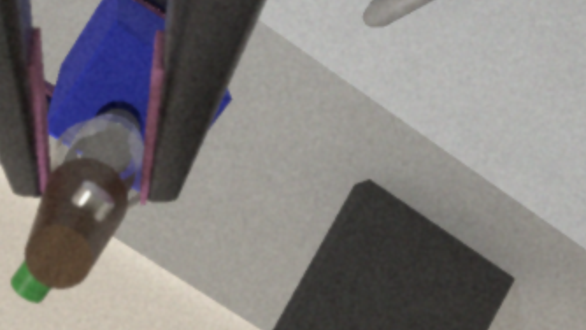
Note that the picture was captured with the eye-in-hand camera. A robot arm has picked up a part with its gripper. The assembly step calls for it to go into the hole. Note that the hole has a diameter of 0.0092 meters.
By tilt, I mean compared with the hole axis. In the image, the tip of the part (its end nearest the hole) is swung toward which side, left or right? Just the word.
right

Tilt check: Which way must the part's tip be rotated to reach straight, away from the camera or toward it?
The tip must be rotated 4° toward the camera.

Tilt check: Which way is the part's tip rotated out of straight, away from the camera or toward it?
The tip is rotated 4° away from the camera.

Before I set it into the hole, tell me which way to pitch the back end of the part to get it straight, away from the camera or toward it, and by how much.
Away from the camera by 4°
